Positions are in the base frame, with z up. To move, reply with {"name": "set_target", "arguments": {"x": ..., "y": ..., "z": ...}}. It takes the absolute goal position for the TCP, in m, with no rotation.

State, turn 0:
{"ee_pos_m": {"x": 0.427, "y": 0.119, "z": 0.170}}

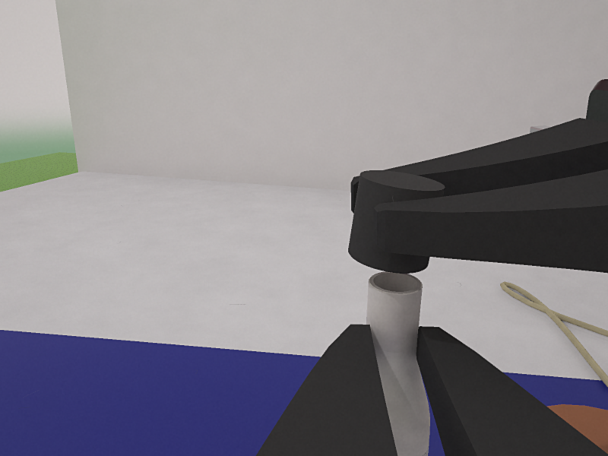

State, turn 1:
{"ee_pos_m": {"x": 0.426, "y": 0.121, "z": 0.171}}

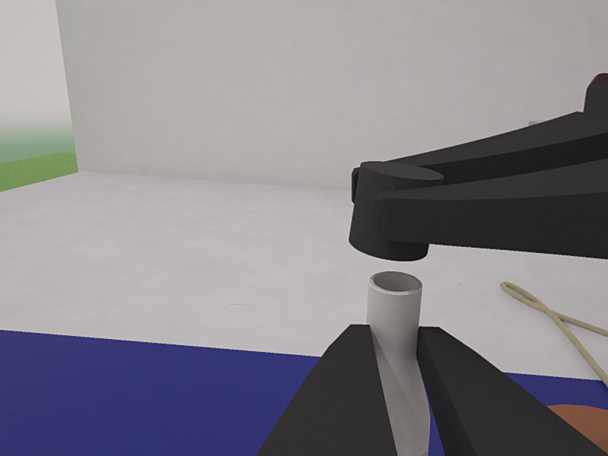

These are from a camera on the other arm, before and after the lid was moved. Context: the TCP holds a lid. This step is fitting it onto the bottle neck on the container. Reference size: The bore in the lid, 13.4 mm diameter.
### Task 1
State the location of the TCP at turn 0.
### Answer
{"x": 0.427, "y": 0.119, "z": 0.170}

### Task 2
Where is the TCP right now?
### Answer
{"x": 0.426, "y": 0.121, "z": 0.171}
